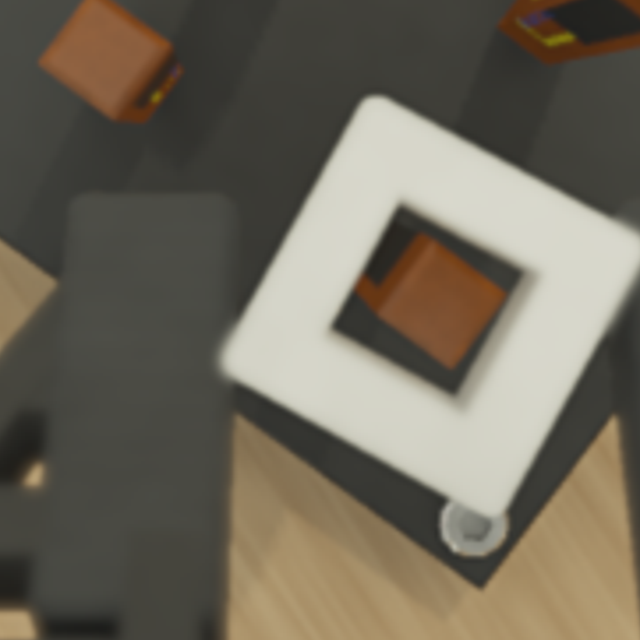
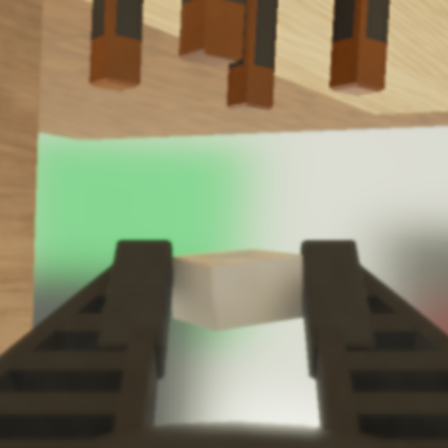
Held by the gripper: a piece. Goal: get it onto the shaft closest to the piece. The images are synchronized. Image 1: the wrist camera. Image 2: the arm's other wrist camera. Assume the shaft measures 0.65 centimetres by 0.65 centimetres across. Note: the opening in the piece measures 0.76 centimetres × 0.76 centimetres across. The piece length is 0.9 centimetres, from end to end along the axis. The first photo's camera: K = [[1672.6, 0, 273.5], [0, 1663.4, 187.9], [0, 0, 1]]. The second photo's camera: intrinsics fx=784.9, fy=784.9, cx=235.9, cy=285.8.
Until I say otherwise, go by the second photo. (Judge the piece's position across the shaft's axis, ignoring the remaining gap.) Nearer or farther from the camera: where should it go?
nearer
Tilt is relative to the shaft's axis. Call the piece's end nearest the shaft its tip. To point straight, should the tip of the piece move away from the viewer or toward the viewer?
away
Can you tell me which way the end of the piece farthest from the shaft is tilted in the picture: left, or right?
Right
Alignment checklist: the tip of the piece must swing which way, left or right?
right
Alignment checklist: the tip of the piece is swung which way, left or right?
left
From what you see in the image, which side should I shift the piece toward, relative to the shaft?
The left
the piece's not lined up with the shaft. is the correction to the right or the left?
to the left
